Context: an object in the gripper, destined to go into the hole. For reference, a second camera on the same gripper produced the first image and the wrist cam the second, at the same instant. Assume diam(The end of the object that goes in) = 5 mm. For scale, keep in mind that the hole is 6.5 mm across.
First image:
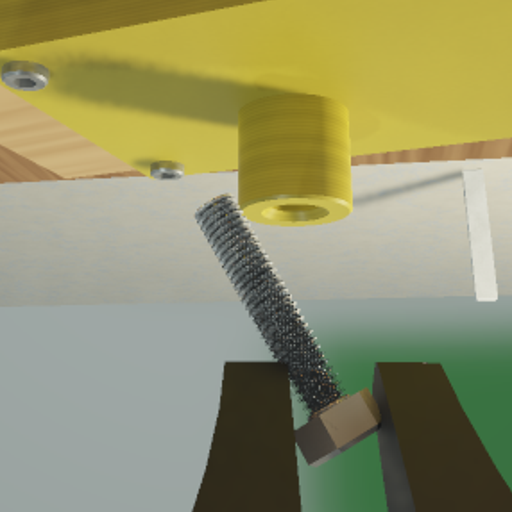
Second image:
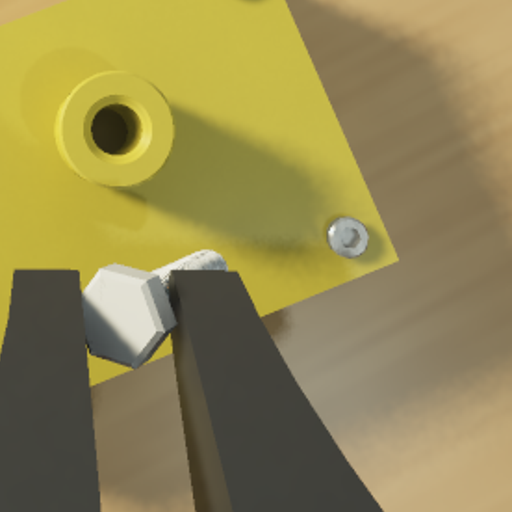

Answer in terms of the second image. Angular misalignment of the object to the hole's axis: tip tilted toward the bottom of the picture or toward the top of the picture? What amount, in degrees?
2° up
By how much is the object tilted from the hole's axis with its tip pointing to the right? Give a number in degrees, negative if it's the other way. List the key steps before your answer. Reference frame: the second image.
Tip at (208, 271)
20 mm back along its center line: (146, 303)
If it were straight, that would be at (254, 302)
The difference has a component of 102.2 px to the left
At about 10.44 px/mm, that's 102.2 / 10.44 = 9.8 mm
Its rear end leans asin(9.8 / 20) = 29° that way, so its tip points to the right
Answer: 29
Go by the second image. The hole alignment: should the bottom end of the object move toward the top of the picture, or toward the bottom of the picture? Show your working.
Tip at (208, 271), hole at (117, 129)
Gap along the axis ≈ 3.6 mm
Pushed straight in, it lands at (202, 266)
Its miss has a component of 137.5 px toward the bottom of the picture
Scale that way ≈ 8.33 px/mm
Offset = 137.5 / 8.33 = 16.5 mm
Answer: Up
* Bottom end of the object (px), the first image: (213, 205)
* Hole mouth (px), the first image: (295, 213)
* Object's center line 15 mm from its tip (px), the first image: (283, 328)
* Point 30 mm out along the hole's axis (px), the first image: (301, 467)
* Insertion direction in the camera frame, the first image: [0.01, -0.93, 0.38]
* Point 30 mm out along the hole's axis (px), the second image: (153, 123)
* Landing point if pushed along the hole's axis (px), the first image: (213, 173)
